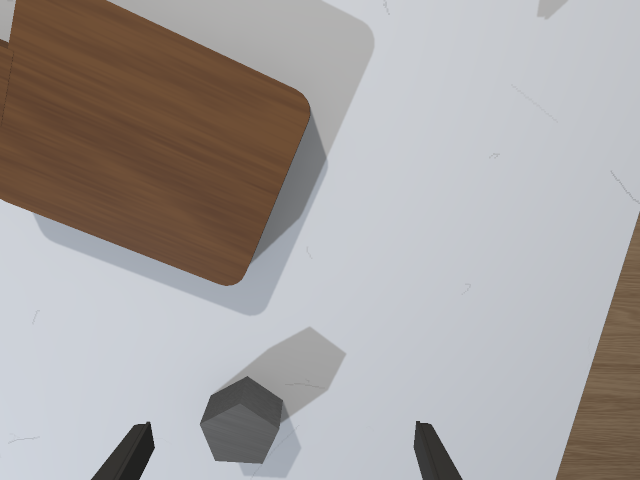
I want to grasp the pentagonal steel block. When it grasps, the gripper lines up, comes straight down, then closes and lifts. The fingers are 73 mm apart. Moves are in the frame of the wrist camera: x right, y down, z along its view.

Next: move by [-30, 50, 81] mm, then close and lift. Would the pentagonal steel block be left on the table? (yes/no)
yes

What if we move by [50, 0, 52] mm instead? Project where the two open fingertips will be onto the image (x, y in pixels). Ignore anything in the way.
[327, 370] and [502, 370]
